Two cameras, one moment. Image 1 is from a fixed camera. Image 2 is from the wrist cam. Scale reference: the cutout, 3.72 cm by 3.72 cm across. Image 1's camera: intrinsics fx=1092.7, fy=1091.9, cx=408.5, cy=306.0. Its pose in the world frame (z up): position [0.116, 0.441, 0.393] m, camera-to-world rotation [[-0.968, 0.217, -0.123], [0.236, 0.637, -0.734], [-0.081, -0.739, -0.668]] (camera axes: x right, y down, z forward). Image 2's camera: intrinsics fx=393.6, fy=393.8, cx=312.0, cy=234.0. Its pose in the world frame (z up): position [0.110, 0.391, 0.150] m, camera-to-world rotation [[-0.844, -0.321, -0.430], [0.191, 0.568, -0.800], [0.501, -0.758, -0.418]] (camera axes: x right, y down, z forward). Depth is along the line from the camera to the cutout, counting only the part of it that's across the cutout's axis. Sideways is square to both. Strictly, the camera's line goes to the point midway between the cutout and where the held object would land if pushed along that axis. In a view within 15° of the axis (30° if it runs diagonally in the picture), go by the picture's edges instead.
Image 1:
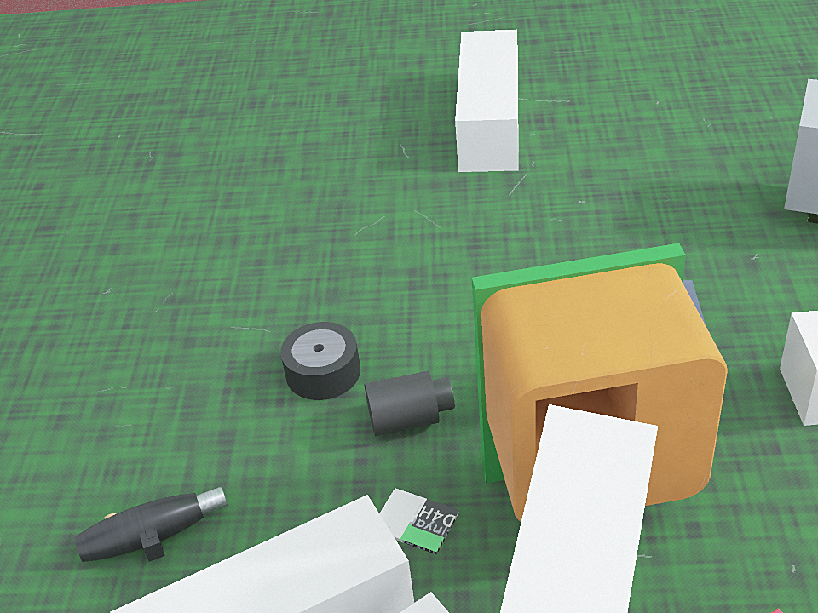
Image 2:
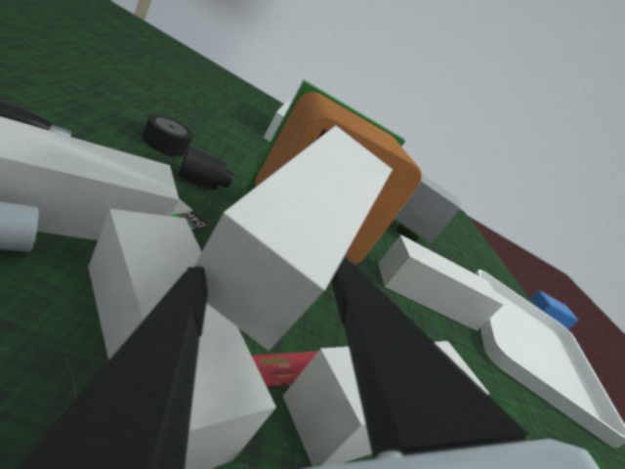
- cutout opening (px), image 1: [585, 426]
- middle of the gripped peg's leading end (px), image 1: [598, 442]
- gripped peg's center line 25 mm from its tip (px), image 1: [586, 504]
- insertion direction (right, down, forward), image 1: [-0.16, -0.65, 0.74]
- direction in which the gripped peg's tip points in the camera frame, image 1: [0.27, -0.78, 0.57]
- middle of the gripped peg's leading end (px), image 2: [344, 173]
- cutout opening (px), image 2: [334, 171]
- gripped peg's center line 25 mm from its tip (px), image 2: [330, 190]
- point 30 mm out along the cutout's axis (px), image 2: [343, 195]
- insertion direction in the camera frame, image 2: [-0.12, -0.54, 0.83]
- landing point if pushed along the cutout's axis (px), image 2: [340, 164]
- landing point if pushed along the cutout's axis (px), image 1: [589, 416]
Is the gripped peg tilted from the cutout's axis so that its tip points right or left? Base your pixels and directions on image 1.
right
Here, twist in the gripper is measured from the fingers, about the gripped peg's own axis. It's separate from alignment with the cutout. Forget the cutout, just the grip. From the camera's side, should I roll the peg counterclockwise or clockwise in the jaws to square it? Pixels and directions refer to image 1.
counterclockwise
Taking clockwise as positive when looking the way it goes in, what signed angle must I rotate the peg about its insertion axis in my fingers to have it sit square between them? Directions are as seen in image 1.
-32°
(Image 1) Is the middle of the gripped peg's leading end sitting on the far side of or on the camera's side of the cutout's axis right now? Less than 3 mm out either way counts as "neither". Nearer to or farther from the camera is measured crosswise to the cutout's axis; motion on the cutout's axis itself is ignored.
camera's side
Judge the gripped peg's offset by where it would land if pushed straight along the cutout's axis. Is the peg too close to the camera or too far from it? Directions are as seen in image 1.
Too close
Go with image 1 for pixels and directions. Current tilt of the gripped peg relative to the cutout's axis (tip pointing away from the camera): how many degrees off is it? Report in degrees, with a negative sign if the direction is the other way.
-4
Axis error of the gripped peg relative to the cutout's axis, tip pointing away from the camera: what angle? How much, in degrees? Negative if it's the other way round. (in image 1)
-4
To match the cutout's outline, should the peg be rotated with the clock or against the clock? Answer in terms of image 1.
against
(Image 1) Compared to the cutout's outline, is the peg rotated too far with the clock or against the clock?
with
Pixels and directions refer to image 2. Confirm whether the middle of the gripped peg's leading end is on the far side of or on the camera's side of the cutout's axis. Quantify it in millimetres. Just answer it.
2.1 mm to the camera's side
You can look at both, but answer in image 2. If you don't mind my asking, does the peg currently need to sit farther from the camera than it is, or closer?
farther
